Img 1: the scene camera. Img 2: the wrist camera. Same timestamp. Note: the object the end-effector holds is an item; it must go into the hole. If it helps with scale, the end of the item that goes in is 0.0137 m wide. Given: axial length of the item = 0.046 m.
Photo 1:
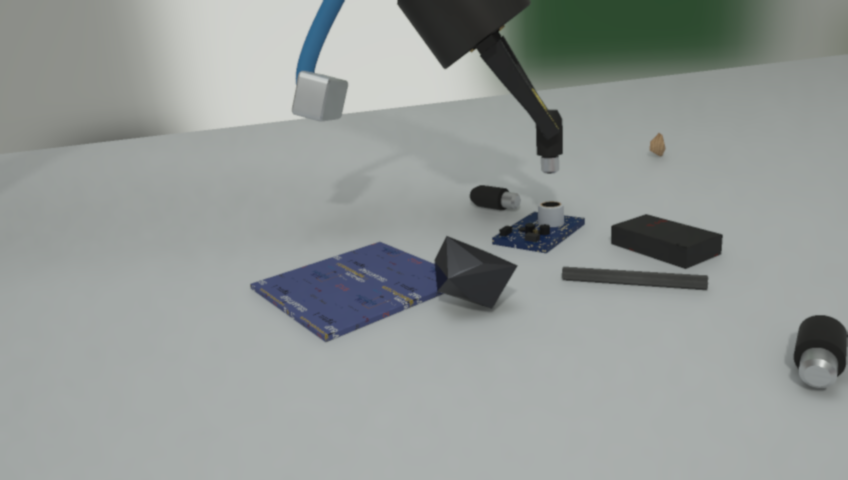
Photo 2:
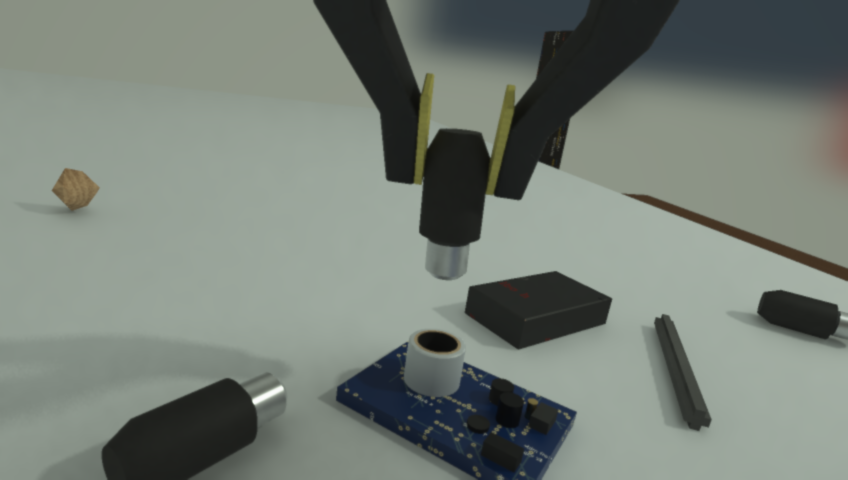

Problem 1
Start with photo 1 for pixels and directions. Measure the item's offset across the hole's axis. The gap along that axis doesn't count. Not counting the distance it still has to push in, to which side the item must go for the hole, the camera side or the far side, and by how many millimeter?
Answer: To the camera side, 1.0 mm.

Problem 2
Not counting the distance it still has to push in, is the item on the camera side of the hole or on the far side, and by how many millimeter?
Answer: On the far side, 1.0 mm.

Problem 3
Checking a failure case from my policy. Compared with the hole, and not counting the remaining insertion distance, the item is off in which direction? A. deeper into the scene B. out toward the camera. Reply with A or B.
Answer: A

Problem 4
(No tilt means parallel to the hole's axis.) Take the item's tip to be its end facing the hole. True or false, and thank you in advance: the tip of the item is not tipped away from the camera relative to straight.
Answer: True

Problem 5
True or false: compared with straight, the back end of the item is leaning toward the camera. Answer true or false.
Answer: false

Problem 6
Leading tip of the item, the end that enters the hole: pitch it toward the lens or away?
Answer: Away
